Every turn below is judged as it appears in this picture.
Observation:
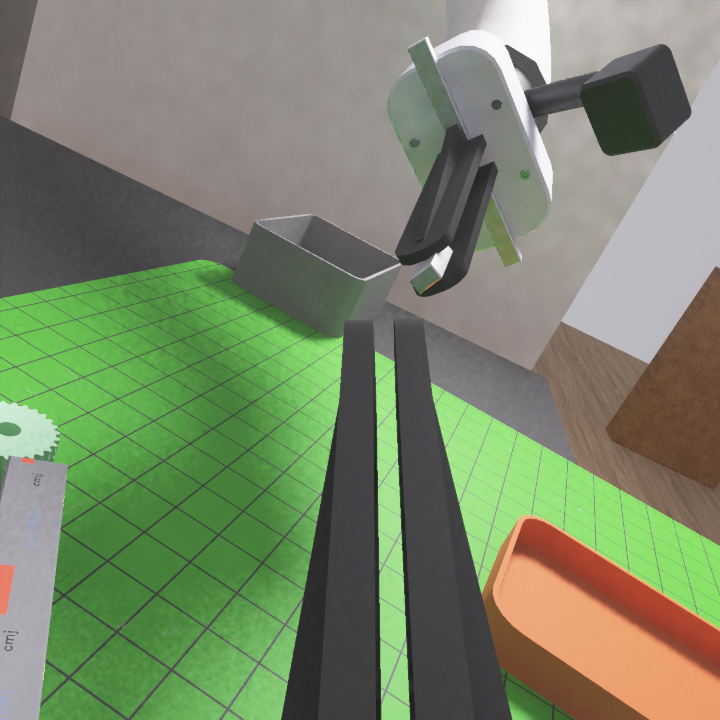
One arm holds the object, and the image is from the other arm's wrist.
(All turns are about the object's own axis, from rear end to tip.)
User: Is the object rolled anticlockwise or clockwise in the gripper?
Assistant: Anticlockwise
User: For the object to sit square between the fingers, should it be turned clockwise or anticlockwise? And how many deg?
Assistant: Clockwise, 15°
